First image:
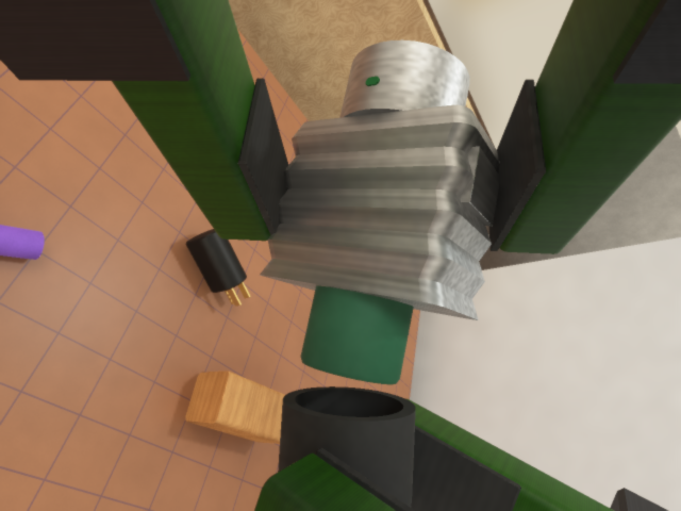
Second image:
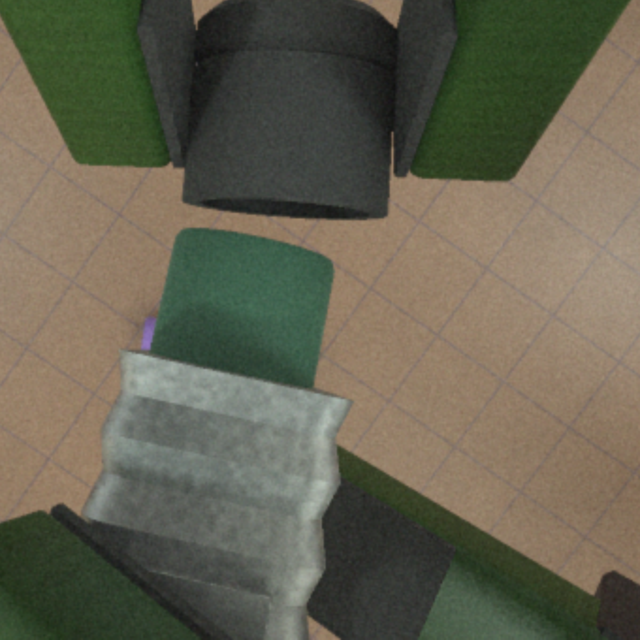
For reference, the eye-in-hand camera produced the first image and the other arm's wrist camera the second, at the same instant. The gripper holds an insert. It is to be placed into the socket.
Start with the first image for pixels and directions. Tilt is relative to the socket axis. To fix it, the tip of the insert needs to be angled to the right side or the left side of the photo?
It needs to be angled to the right side.

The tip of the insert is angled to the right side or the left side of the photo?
It is angled to the left side.

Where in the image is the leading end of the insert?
(348, 371)

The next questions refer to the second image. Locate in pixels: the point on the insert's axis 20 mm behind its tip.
(222, 408)

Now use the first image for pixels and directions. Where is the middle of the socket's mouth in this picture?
(348, 401)

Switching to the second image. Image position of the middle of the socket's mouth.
(283, 209)

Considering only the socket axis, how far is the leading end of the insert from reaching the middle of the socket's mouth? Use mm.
4.9 mm

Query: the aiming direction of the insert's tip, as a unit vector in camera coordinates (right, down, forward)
[0.21, -0.96, 0.20]

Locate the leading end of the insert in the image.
(255, 247)

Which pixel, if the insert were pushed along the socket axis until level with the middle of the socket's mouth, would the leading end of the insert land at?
(258, 208)

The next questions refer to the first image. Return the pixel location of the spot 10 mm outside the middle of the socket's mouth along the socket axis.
(351, 348)

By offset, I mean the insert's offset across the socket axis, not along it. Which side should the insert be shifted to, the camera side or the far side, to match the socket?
The camera side, 3.7 mm.

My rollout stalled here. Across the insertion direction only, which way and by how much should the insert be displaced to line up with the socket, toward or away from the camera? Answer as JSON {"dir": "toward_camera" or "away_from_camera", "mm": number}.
{"dir": "toward_camera", "mm": 3.7}

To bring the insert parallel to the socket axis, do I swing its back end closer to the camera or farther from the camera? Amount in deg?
3° closer

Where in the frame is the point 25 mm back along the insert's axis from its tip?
(373, 251)

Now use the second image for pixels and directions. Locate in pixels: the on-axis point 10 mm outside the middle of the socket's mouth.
(277, 290)

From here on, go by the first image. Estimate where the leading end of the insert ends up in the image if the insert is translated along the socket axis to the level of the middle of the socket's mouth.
(347, 396)

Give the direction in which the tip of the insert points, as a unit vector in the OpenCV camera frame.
[-0.21, 0.97, -0.13]

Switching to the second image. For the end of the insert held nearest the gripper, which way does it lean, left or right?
left

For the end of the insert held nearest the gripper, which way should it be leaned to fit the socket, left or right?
right
